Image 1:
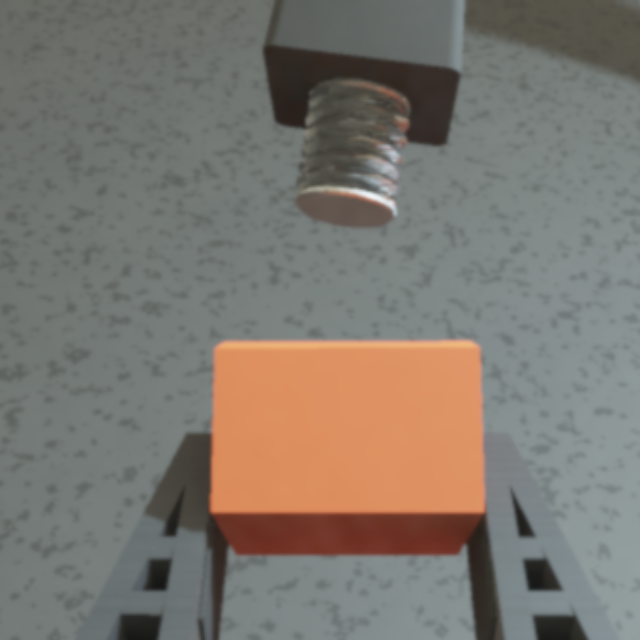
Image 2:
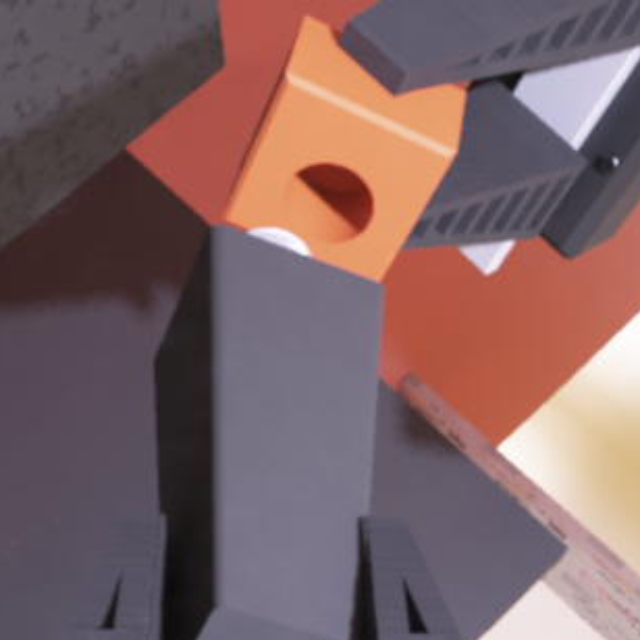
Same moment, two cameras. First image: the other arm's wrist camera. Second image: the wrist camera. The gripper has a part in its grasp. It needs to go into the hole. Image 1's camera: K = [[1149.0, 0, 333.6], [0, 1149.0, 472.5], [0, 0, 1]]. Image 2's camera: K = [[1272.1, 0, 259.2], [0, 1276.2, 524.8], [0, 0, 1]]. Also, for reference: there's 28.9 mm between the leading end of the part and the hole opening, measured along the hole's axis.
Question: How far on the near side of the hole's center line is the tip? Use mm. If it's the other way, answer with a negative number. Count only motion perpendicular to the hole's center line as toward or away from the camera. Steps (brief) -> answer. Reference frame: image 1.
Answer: Image 1: tip at (344, 211), hole at (324, 378)
Image 2: tip at (266, 268), hole at (328, 204)
Let g be the gap along the axis, d the offset away from image 1's camera, and s the offset to the right in image 1
s ≈ 2.9 mm
In image 1 it looks 25.1 mm out along the axis: 0.95 g - 0.31 d = 25.1
In image 2 it looks -7.1 mm across the axis (right is positive): -0.98 d + 0.18 s = -7.1
Solving: g = 29.0 mm, d = 7.8 mm
Answer: -7.8
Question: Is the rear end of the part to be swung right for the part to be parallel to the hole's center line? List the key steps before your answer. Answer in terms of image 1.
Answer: Tip at (344, 211)
30 mm back along its center line: (371, 23)
If it were straight, that would be at (344, 35)
The difference has a component of 27.3 px right
At about 6.45 px/mm, that's 27.3 / 6.45 = 4.2 mm
Its rear end leans asin(4.2 / 30) = 8° that way, so its tip points left
Answer: no
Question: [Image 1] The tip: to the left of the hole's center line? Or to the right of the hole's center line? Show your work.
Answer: Tip at (344, 211), hole at (324, 378)
Gap along the axis ≈ 28.9 mm
Pushed straight in, it lands at (344, 395)
Its miss has a component of 20.8 px right
Scale that way ≈ 7.06 px/mm
Offset = 20.8 / 7.06 = 2.9 mm
Answer: right
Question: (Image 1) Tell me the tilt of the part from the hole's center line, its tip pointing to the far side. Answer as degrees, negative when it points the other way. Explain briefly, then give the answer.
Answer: Tip at (344, 211)
30 mm back along its center line: (371, 23)
If it were straight, that would be at (344, 35)
The difference has a component of 14.8 px to the near side
At about 3.9 px/mm, that's 14.8 / 3.9 = 3.8 mm
Its rear end leans asin(3.8 / 30) = 7° that way, so its tip points to the far side
Answer: 7
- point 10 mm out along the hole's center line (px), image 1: (324, 310)
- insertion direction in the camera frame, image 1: [0.00, 0.97, -0.23]
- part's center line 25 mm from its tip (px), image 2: (265, 355)
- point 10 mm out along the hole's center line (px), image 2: (320, 235)
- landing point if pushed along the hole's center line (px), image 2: (295, 173)
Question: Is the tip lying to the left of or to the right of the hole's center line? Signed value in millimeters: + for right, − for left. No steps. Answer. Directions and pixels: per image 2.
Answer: -7.2
